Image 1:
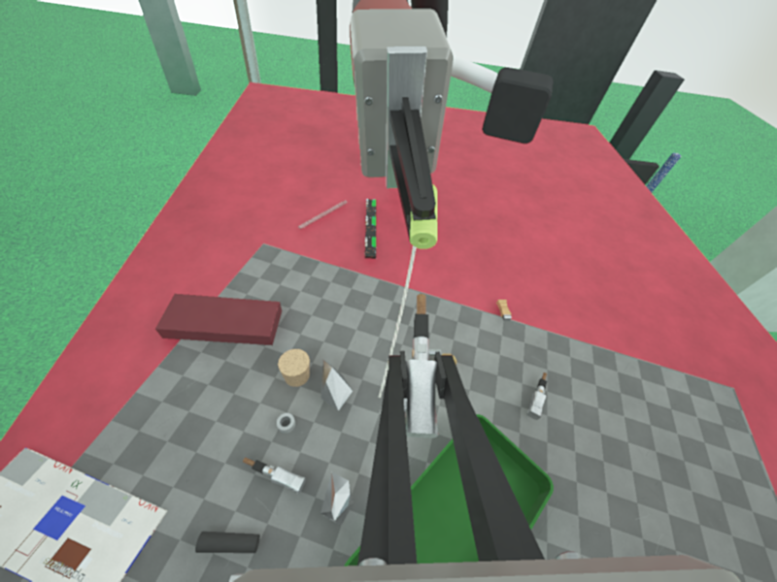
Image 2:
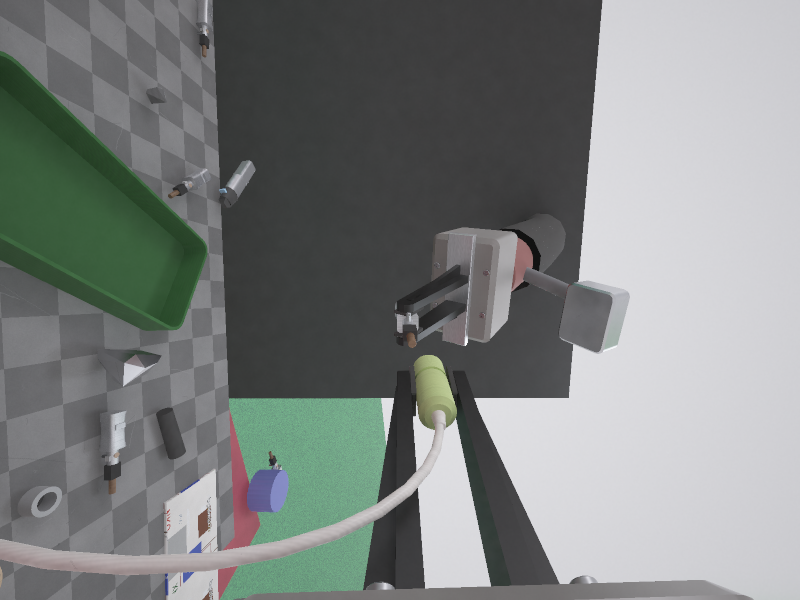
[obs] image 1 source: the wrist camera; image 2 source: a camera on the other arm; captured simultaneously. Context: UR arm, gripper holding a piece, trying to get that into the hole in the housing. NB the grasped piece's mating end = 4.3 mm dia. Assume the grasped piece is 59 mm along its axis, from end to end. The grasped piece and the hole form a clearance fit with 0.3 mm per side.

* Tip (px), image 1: (421, 295)
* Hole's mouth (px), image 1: (423, 241)
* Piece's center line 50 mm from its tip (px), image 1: (420, 409)
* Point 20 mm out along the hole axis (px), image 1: (422, 274)
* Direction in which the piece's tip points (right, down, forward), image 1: [0.04, -0.87, 0.49]
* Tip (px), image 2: (412, 344)
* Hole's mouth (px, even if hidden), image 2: (428, 368)
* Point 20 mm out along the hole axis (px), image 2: (424, 350)
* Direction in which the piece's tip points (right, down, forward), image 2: [0.08, 0.27, -0.96]
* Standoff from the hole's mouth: 28.0 mm
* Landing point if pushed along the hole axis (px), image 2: (415, 368)
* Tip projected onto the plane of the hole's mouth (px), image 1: (422, 248)

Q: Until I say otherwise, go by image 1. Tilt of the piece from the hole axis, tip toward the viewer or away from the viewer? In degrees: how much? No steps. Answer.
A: Toward, 2°

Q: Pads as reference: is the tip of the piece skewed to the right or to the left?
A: Right

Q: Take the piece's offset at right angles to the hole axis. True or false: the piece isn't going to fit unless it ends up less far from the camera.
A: True
